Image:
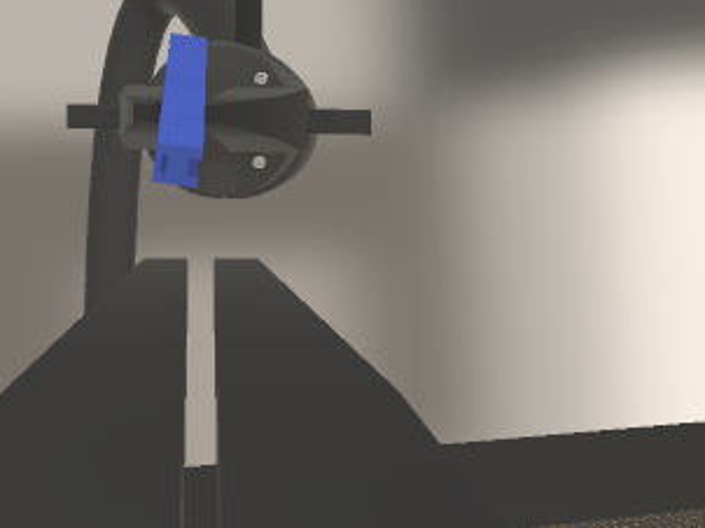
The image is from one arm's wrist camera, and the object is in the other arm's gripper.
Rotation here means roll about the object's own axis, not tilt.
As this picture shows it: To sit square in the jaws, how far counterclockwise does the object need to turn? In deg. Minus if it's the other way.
12
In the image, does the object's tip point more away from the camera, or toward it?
Toward
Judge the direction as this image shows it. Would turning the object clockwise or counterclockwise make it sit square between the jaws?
Counterclockwise
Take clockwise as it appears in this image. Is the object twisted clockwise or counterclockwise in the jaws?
Clockwise
